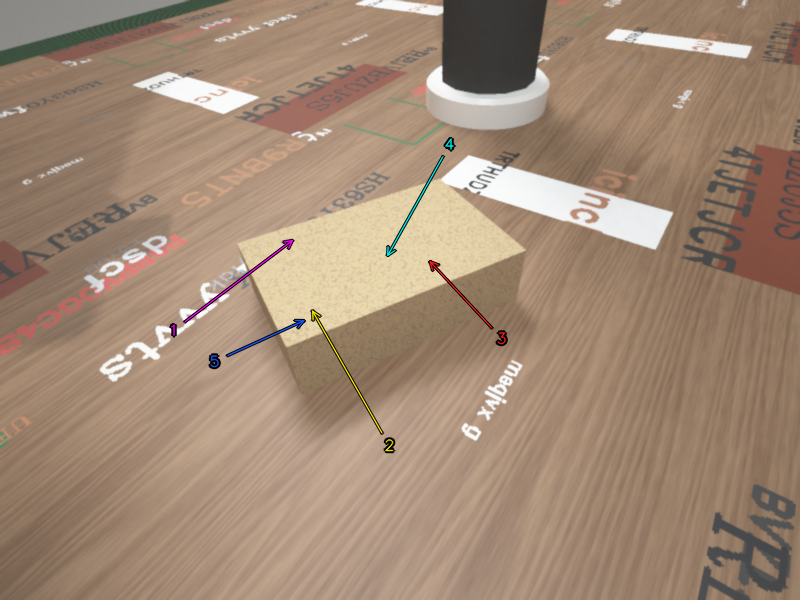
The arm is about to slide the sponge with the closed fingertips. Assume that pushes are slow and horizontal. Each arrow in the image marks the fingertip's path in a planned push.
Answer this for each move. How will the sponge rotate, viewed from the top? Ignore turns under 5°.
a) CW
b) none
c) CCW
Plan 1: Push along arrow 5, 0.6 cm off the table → b
